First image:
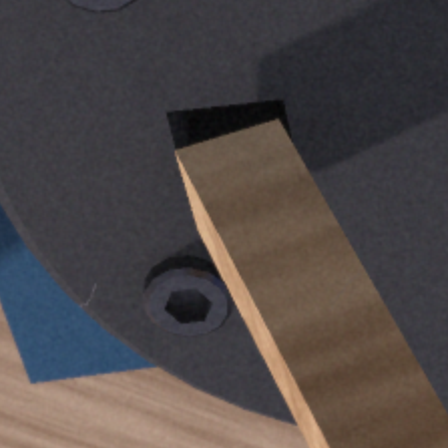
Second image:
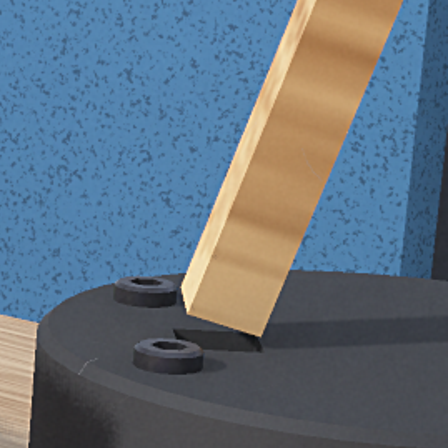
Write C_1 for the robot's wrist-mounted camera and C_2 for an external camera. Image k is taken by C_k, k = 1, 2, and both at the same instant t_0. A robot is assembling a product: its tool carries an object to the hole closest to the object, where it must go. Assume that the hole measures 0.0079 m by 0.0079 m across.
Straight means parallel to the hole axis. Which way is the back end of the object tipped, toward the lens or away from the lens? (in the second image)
Toward the lens
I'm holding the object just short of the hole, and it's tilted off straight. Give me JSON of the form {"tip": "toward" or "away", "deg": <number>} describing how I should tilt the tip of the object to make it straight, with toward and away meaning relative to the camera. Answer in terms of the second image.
{"tip": "toward", "deg": 5.7}
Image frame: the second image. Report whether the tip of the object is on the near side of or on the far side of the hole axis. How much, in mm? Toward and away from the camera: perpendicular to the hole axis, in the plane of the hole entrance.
0 mm
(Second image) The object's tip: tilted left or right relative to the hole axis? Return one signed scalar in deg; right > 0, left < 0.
-16.3
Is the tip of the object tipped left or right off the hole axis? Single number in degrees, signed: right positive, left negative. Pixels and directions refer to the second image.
-16.3
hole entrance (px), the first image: (236, 154)
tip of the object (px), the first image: (237, 175)
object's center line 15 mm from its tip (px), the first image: (314, 317)
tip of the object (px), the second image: (220, 311)
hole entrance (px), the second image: (218, 340)
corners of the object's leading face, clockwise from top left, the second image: (181, 286), (252, 309), (260, 337), (187, 314)
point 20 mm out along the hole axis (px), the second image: (236, 132)
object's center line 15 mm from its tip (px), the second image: (279, 168)
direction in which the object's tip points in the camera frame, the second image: [-0.29, 0.87, 0.40]
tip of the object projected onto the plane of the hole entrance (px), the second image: (217, 340)
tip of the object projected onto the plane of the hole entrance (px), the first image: (236, 152)
